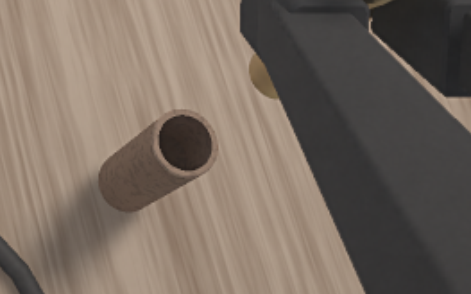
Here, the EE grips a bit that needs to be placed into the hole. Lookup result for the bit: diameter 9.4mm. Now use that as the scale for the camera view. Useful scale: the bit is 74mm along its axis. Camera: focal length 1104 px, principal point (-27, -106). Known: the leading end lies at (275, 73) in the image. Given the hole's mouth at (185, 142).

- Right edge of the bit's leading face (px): (298, 73)
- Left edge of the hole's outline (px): (158, 141)
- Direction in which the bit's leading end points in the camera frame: [0.01, 0.41, 0.91]
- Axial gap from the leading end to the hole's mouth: 61.9 mm
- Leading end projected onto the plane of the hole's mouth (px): (166, 148)

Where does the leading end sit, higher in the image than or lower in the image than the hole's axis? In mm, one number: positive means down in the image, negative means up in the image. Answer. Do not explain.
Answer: 1.5

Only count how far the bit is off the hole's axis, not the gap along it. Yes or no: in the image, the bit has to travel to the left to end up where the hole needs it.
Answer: No
